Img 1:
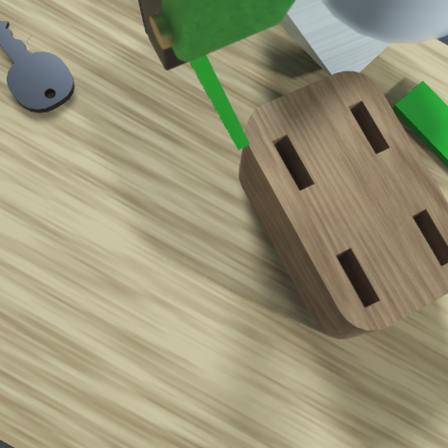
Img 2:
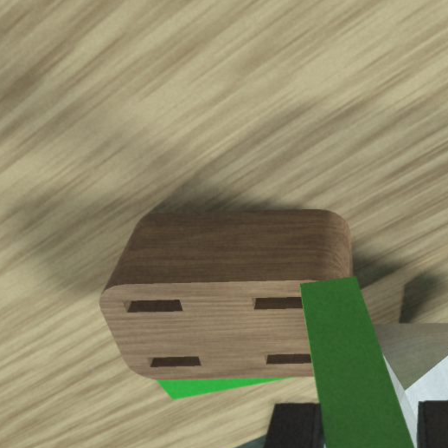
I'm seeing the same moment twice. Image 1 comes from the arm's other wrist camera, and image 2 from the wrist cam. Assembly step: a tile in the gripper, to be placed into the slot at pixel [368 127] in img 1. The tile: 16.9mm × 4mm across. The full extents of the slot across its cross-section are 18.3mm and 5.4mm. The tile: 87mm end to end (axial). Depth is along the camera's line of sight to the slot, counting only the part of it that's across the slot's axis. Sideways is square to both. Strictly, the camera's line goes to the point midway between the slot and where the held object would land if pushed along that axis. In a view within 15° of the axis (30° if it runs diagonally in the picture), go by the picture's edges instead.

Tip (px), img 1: (232, 126)
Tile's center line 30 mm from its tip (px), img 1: (201, 67)
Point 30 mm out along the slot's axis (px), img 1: (400, 78)
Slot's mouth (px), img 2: (291, 359)
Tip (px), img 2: (328, 285)
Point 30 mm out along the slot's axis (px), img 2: (280, 436)
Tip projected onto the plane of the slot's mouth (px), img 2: (329, 272)
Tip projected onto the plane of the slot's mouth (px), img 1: (231, 134)

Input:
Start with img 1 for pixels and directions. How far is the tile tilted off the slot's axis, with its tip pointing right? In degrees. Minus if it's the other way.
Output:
+18

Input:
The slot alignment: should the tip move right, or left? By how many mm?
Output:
Right, 39.9 mm

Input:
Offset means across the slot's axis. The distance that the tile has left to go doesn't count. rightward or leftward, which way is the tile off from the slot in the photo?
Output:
leftward

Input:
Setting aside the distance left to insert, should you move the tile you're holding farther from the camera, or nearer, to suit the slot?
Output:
Farther

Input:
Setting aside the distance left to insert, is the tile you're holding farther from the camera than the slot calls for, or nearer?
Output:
Nearer
